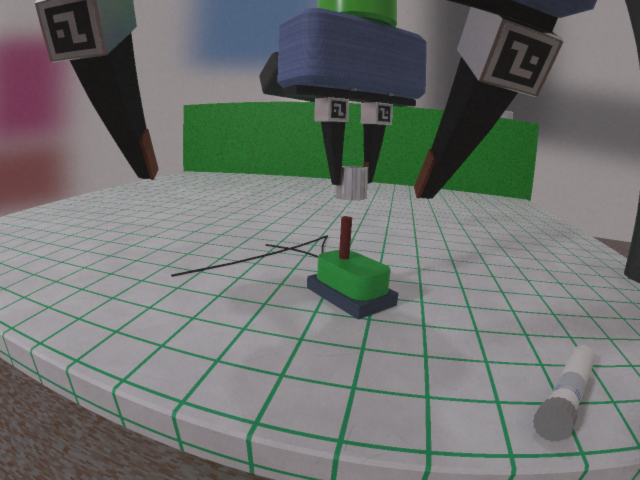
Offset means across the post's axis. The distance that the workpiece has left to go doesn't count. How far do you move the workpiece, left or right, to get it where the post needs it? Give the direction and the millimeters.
2.4 mm left

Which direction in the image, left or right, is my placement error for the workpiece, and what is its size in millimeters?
Right, 2.4 mm
